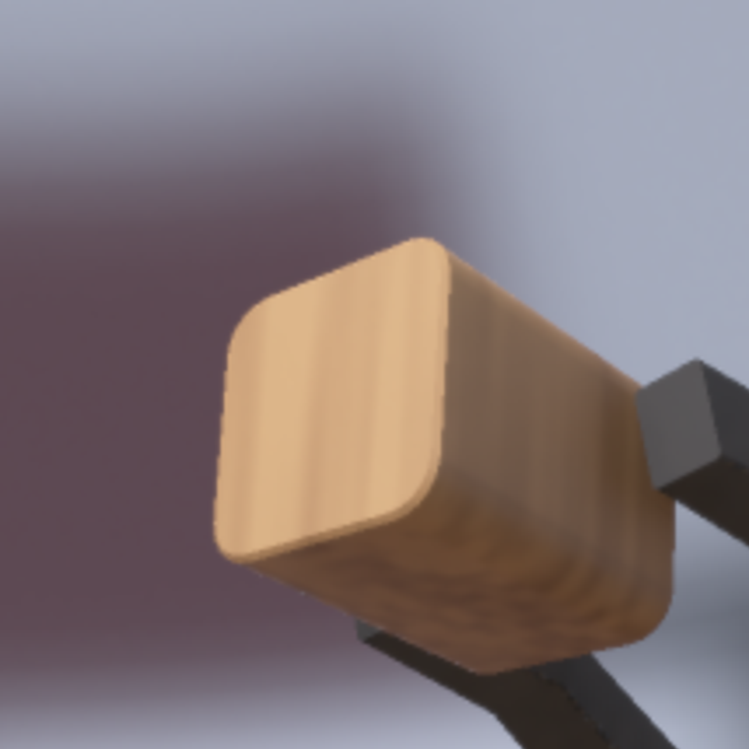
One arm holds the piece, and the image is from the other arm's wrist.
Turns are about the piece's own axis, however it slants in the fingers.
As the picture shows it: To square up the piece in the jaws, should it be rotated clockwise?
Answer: no

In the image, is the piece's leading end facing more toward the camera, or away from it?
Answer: toward

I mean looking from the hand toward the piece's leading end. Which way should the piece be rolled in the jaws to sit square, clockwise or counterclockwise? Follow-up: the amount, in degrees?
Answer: clockwise, 13°

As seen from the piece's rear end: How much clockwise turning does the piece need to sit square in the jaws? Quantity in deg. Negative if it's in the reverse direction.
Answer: 13

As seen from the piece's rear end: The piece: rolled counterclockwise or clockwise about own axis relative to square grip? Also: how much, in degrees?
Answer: counterclockwise, 13°
